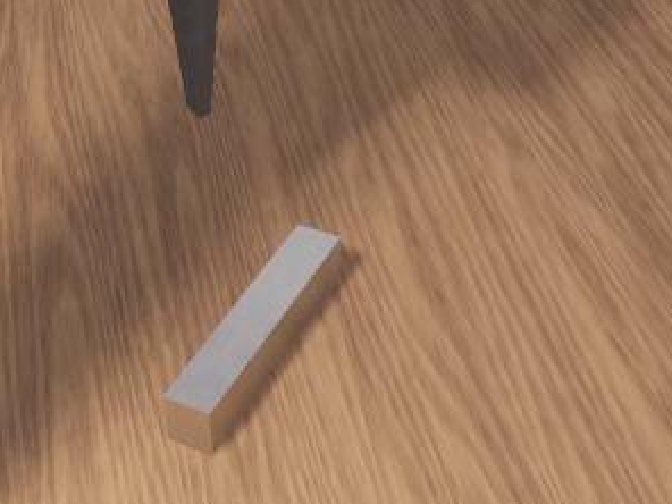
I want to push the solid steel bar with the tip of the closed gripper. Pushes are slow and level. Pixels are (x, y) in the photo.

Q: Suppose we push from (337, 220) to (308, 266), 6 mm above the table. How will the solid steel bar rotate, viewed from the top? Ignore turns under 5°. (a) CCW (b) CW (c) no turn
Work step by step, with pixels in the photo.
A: In the photo, it goes mostly down.
The center of mass is at (257, 333). Projected to the push's height, it's at (258, 346).
The push's line passes through the center of mass.
Pushing down, through the center of mass, slides it with almost no turn.
Answer: c
